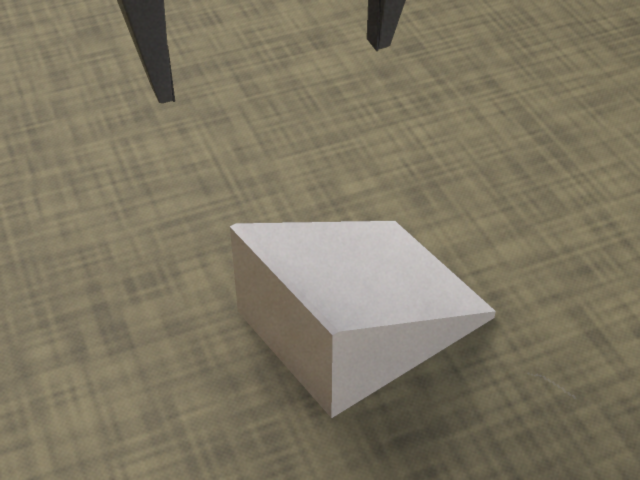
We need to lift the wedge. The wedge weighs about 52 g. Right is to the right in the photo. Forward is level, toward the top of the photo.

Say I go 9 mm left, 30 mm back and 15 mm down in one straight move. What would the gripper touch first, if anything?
Nothing
